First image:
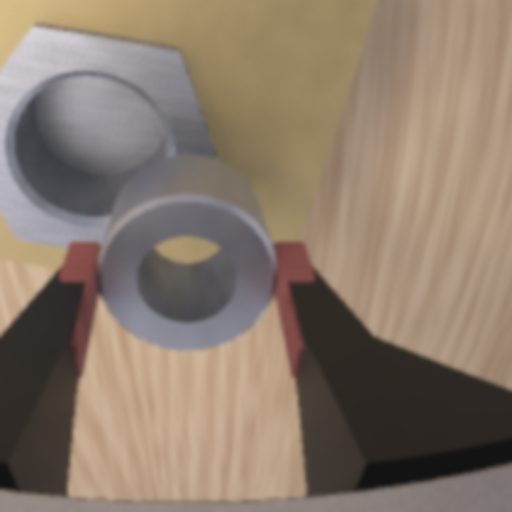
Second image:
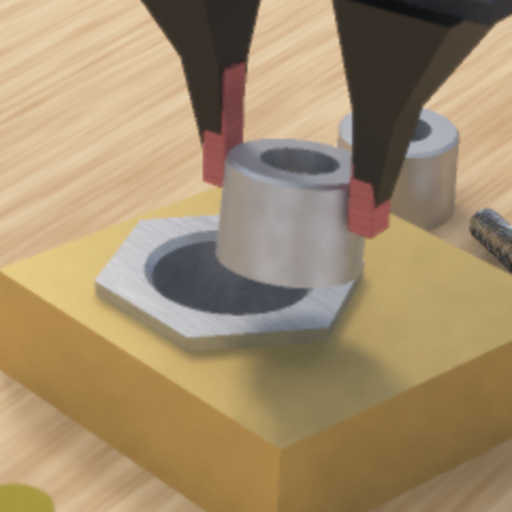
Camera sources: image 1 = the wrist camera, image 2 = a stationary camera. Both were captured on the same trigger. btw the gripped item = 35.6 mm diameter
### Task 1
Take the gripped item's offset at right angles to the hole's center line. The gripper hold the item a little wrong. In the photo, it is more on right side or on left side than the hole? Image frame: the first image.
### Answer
Right side

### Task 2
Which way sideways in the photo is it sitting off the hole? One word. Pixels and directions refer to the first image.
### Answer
right

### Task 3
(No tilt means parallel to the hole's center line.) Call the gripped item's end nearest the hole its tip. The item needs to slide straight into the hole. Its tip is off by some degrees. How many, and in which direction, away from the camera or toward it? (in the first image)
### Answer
8 degrees, away from the camera.

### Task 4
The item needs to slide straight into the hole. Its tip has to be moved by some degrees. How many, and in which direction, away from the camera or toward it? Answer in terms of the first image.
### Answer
8 degrees, toward the camera.
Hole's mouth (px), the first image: [88, 154]
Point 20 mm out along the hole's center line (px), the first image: [76, 193]
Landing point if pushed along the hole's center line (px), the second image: [285, 320]
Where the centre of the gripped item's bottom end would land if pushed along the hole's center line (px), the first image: [185, 191]
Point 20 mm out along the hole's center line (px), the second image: [233, 201]
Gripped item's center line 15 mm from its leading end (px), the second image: [295, 202]
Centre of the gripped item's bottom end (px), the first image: [187, 226]
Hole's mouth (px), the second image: [230, 271]
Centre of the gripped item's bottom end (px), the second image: [288, 260]

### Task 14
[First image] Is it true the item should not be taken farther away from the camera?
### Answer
Yes

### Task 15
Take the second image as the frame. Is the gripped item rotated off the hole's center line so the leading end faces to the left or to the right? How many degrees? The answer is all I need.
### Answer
Left, 4 deg
